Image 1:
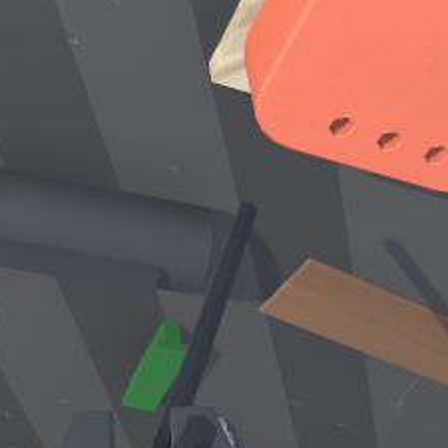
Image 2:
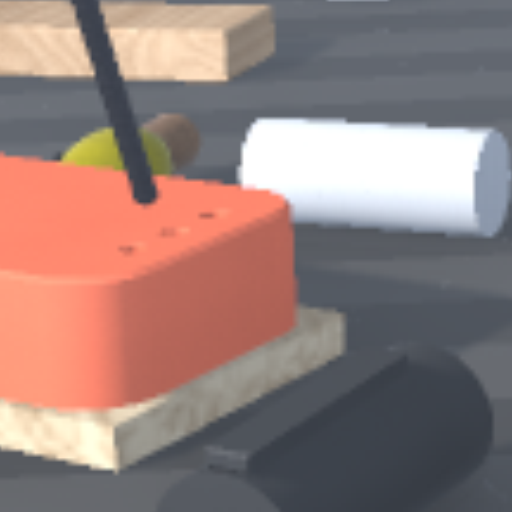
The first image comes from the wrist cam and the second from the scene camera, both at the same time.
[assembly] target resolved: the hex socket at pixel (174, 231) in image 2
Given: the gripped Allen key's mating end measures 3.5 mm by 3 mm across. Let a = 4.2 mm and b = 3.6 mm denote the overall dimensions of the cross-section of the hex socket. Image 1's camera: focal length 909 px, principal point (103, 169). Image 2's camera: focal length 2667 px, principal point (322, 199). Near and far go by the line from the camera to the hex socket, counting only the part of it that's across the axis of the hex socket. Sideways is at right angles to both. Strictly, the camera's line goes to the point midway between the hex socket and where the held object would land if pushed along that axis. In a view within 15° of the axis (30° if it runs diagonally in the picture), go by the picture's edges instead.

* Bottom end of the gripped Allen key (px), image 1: (247, 209)
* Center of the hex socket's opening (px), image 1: (389, 141)
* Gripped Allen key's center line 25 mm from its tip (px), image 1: (214, 303)
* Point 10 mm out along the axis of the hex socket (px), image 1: (403, 178)
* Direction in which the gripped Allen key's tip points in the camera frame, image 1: [0.32, -0.52, 0.79]
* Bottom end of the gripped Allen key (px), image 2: (147, 199)
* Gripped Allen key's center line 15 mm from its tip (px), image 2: (116, 101)
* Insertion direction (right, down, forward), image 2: [0.05, 0.96, 0.26]
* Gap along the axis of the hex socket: 11.8 mm
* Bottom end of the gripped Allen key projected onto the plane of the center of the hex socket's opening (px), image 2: (153, 286)
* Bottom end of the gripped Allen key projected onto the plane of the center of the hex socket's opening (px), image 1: (240, 164)
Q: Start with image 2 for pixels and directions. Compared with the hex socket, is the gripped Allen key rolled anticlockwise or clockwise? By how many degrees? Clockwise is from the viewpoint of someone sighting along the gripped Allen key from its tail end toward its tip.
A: Unclear from this view: somewhere between 2.0 deg clockwise and 29.0 deg anticlockwise. I'd look again from closer, or from another side.
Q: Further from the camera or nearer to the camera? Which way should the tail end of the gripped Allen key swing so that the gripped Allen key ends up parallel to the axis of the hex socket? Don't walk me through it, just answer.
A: Further
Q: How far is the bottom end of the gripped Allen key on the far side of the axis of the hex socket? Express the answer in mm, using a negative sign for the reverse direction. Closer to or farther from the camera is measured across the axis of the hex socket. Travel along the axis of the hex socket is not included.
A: -26.0
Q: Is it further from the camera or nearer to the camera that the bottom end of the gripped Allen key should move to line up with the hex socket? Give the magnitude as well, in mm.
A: 26.0 mm further
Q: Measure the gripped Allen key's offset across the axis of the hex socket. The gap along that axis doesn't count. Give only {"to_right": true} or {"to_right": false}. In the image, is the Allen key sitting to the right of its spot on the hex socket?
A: {"to_right": false}
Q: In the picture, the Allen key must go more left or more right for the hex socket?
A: More right
